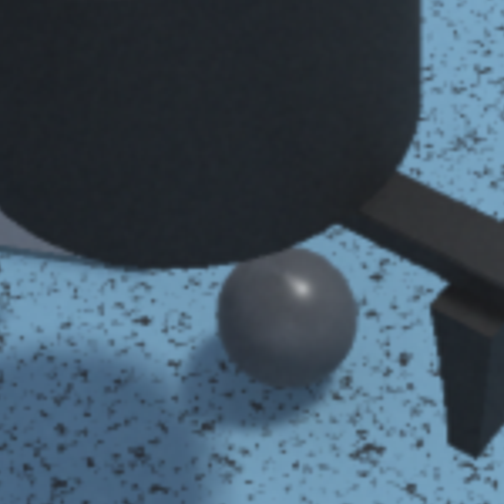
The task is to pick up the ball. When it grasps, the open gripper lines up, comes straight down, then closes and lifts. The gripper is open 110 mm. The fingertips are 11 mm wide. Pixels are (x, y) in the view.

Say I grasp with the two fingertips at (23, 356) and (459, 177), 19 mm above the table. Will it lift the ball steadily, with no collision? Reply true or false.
false
